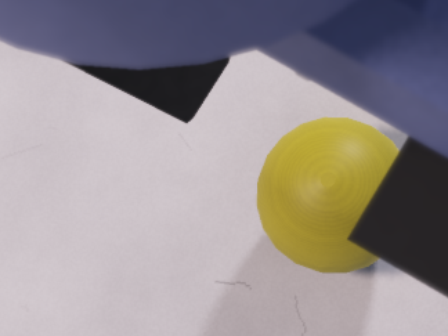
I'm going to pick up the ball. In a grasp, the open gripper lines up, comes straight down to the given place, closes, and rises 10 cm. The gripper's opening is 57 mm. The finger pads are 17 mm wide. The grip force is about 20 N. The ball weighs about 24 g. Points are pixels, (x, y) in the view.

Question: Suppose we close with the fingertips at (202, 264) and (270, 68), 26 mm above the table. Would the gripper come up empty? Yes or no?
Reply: Yes
